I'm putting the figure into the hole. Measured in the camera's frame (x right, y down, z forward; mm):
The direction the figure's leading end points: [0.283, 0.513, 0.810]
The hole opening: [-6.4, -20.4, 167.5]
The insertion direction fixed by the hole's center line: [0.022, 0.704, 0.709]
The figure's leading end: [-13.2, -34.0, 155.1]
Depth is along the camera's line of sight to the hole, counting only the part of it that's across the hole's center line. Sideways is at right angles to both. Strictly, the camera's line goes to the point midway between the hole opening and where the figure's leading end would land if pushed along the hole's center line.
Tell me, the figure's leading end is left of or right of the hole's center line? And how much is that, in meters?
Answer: 0.006 m left

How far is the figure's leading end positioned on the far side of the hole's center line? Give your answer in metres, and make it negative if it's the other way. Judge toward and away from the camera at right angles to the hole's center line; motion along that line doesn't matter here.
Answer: 0.001

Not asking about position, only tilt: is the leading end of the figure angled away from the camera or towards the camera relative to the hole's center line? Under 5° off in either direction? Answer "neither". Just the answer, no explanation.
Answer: Away

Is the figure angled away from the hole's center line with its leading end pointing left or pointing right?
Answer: Right
